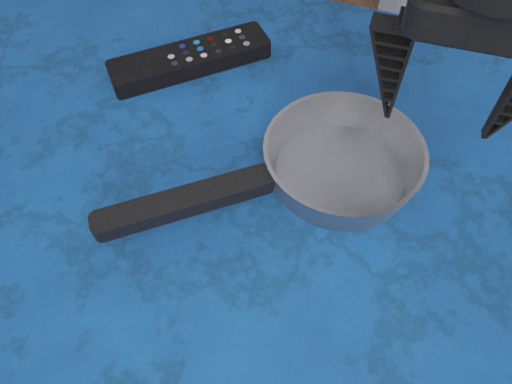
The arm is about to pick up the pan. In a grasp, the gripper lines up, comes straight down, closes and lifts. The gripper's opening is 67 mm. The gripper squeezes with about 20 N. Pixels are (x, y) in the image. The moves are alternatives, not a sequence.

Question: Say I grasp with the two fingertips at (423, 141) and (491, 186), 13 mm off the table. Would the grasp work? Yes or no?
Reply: No

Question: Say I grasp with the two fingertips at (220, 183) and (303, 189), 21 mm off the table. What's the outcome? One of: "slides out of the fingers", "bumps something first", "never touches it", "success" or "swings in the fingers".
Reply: bumps something first
